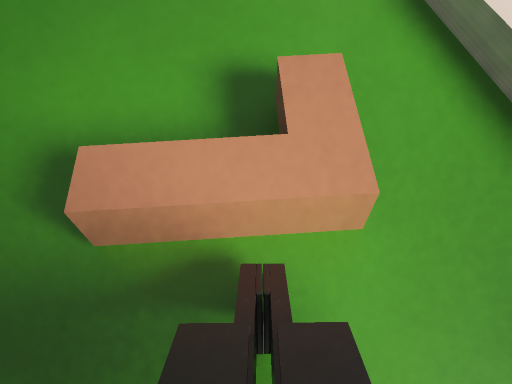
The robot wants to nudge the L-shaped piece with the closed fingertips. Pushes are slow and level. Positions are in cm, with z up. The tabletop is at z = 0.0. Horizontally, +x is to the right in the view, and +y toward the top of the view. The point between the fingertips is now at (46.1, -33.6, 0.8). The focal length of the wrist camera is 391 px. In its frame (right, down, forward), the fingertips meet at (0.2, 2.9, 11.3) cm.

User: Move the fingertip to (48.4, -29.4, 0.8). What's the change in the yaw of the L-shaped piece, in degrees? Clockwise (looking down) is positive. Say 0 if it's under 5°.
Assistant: -23

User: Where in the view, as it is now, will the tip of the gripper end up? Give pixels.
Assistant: (327, 172)

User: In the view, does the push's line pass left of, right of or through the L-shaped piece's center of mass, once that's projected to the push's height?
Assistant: Right of it

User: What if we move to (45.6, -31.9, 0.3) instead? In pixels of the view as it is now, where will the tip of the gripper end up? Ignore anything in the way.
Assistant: (246, 243)
